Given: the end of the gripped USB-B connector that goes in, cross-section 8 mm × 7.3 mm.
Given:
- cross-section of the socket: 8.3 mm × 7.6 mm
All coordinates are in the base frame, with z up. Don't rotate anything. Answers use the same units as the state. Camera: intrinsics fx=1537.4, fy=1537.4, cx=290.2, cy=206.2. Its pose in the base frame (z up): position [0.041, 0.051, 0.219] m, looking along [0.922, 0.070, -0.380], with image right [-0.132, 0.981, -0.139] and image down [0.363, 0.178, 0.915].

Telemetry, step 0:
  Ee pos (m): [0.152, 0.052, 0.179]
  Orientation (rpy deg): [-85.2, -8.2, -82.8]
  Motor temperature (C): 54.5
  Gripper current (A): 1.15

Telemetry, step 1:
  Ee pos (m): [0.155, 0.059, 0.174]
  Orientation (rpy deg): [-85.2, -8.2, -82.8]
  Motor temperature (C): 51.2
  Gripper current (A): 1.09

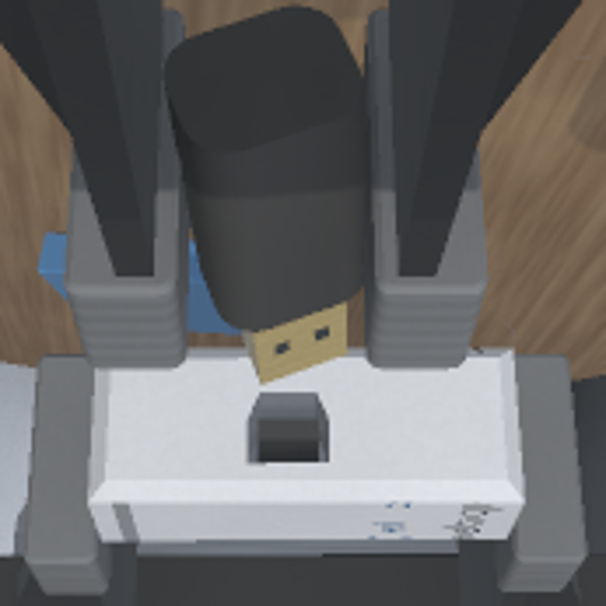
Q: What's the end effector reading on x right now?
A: 0.155 m
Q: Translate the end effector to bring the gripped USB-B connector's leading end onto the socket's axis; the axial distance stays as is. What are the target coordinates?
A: [0.155, 0.059, 0.174]
